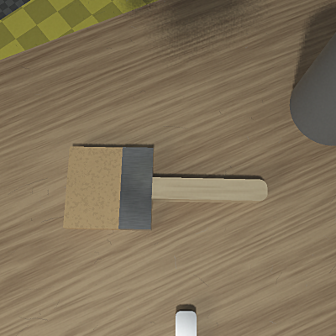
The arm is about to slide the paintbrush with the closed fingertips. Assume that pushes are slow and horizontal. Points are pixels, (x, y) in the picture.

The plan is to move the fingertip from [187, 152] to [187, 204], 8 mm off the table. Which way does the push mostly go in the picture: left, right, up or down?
down

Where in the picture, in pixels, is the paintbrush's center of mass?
[141, 189]

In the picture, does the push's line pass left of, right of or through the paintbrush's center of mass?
Right of it

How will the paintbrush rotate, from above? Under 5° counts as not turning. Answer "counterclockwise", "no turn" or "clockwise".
clockwise
